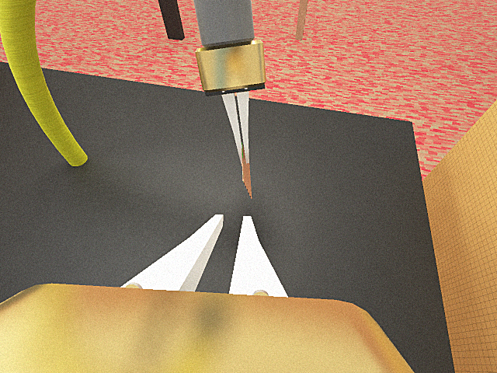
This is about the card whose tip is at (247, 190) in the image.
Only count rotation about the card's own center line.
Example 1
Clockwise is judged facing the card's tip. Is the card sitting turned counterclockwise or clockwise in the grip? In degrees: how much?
Counterclockwise, 9°
